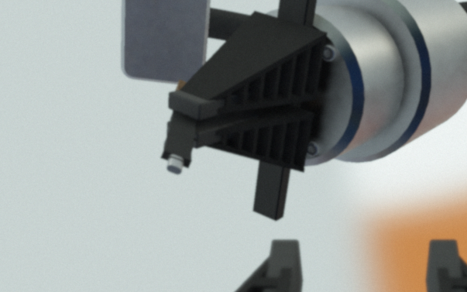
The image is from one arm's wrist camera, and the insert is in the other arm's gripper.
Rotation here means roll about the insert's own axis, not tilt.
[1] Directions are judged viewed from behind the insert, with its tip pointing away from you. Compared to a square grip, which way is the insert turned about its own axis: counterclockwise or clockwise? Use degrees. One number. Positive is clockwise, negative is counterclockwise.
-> -16.9

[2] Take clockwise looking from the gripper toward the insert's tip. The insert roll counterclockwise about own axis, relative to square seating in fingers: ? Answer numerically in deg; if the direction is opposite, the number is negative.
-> 16.9

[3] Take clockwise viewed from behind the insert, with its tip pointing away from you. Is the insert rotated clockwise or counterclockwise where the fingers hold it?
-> counterclockwise
